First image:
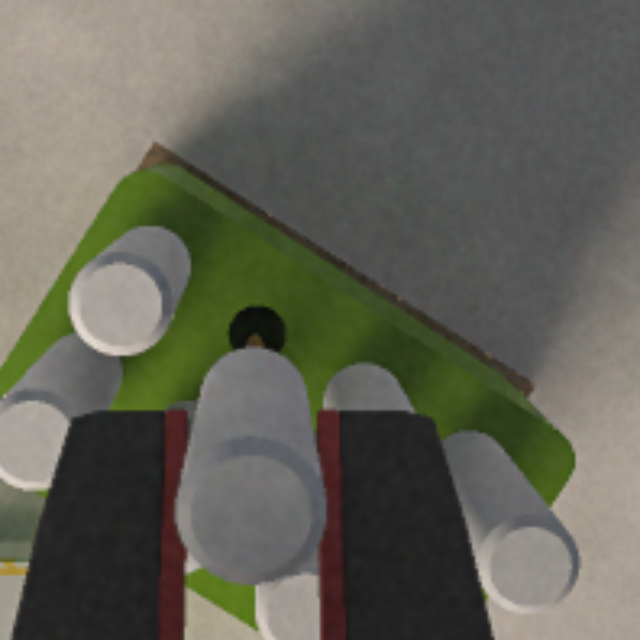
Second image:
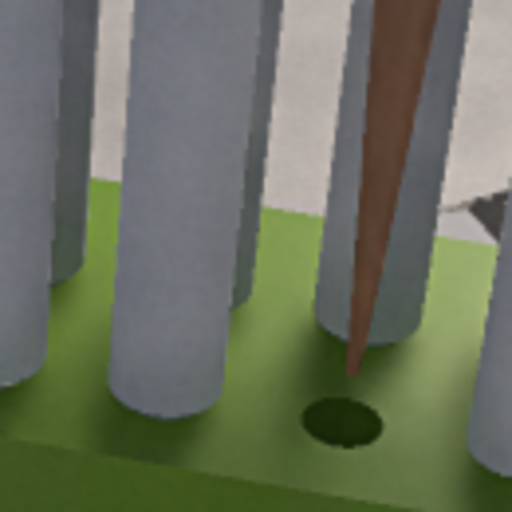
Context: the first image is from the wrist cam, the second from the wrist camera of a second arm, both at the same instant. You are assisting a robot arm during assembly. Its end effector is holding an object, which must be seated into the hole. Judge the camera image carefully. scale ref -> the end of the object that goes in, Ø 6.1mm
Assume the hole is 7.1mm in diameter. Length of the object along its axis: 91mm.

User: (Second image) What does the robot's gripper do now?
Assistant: It's lined up and straight, so guide it straight in.
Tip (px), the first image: [254, 339]
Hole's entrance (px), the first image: [257, 334]
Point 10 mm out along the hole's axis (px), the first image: [257, 344]
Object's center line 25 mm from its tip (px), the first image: [254, 369]
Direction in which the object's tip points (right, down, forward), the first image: [0.00, -0.13, 0.99]
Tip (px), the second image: [352, 372]
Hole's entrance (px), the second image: [342, 422]
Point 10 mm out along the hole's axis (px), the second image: [355, 327]
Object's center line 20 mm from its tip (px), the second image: [382, 169]
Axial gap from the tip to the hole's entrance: 5.2 mm
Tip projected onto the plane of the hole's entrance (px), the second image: [345, 422]
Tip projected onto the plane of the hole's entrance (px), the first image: [254, 333]
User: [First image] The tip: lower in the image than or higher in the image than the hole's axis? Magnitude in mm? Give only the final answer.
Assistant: 0.0 mm
